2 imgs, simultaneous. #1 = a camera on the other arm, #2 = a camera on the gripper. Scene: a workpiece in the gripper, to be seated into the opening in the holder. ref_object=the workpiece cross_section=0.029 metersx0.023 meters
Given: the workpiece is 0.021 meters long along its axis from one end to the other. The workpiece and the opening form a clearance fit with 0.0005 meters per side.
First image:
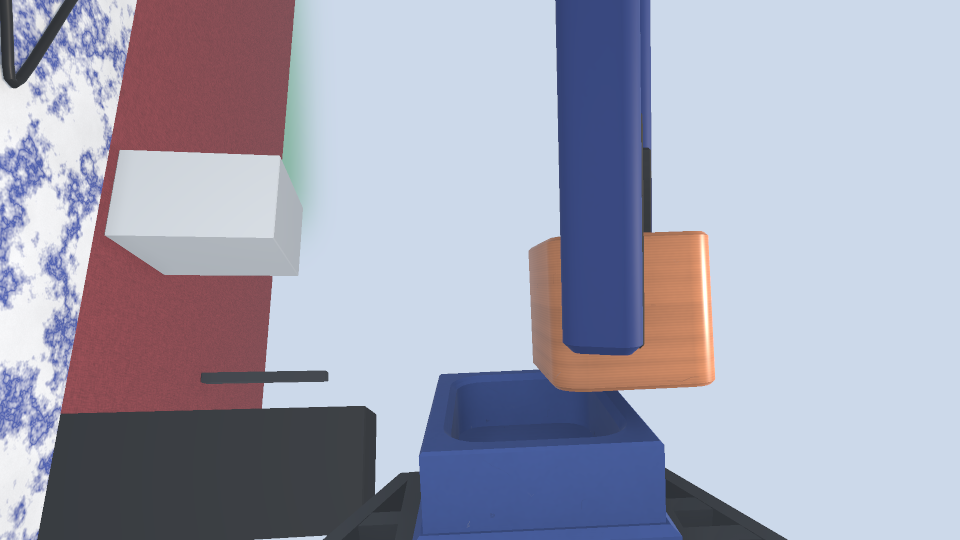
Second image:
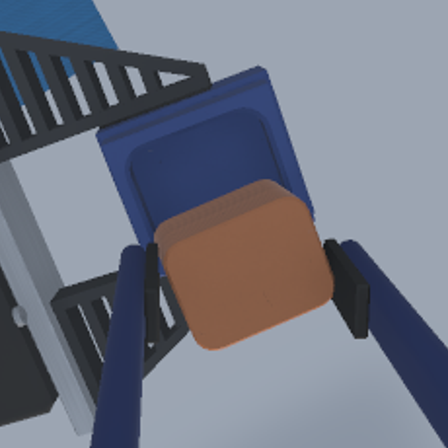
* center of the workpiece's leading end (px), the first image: (612, 372)
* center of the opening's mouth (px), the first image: (527, 400)
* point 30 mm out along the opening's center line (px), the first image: (520, 214)
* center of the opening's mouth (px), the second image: (209, 184)
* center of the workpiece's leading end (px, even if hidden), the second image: (231, 248)
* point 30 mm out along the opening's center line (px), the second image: (218, 217)
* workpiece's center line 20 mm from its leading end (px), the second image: (250, 274)
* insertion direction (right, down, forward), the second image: [-0.01, -0.27, 0.96]
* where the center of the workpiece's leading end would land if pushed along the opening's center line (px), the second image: (229, 243)
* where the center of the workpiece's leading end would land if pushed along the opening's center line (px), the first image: (613, 397)
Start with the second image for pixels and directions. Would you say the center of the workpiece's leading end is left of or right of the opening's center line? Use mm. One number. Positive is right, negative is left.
4.5
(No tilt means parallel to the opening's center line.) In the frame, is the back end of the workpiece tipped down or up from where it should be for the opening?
up
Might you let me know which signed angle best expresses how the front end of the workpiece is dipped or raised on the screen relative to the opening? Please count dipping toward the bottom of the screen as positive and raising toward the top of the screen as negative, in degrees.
+2°
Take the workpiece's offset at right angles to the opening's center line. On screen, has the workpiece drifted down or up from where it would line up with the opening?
Down
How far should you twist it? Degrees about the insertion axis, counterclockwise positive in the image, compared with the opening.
-2
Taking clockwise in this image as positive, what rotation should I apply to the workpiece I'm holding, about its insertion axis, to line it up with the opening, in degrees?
+2°
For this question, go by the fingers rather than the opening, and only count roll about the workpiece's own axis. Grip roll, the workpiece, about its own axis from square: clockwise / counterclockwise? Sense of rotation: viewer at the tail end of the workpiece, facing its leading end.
counterclockwise
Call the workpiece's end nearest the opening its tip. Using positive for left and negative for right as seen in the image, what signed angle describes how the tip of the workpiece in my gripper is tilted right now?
6°
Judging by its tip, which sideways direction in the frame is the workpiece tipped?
Left
